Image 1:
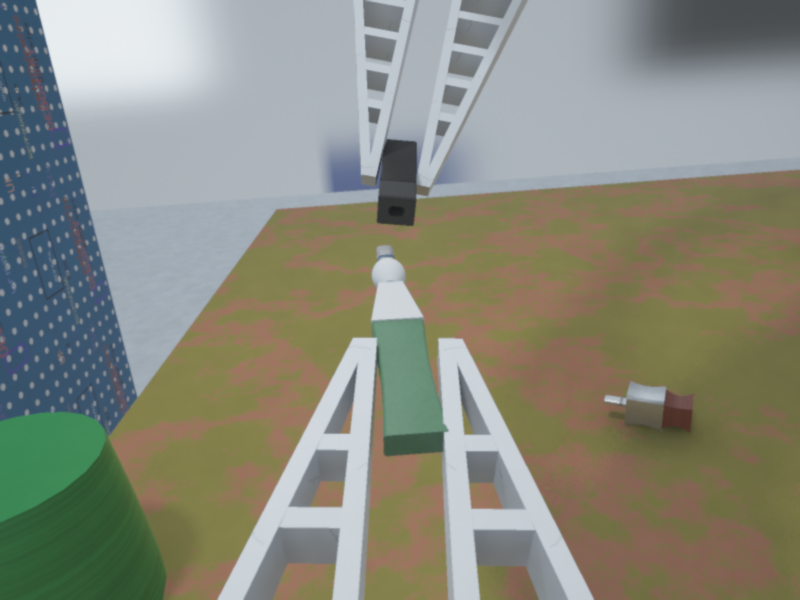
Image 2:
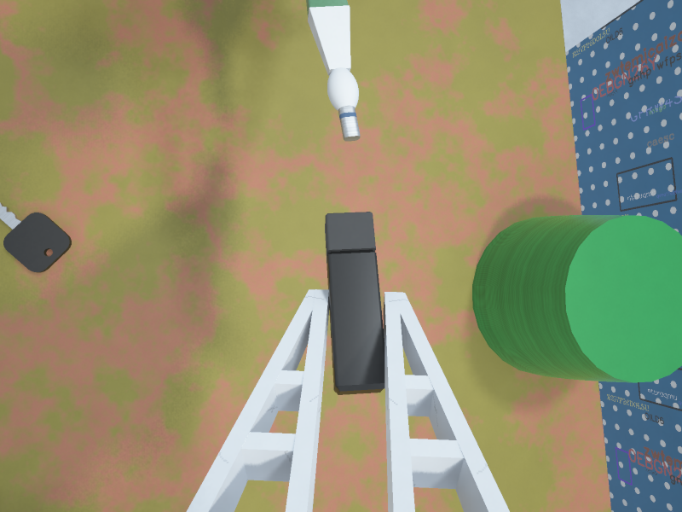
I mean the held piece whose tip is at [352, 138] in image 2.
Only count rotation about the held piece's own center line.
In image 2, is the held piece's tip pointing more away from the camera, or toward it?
toward
